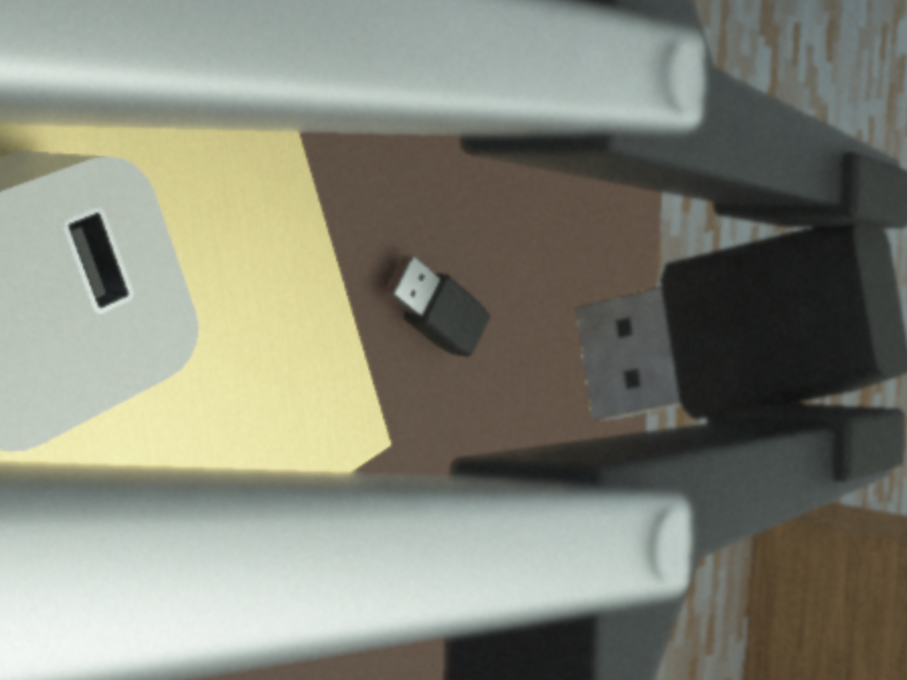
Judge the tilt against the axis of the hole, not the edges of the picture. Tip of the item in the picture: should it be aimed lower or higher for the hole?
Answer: higher
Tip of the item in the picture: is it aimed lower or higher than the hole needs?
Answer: lower
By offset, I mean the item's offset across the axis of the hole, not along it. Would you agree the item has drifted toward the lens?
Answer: Yes
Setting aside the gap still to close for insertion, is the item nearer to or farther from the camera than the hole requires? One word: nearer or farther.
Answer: nearer
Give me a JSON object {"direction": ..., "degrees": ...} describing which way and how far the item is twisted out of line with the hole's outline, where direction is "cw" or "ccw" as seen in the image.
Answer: {"direction": "cw", "degrees": 26}
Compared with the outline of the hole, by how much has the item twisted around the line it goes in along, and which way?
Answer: Clockwise, 26°.
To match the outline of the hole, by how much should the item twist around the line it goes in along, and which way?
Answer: Anticlockwise, 26°.
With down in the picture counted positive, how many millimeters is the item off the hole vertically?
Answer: 5 mm
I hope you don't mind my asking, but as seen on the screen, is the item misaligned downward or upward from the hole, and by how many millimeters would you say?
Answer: Downward, 5 mm
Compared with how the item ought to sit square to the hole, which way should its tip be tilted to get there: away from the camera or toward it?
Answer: Away from the camera
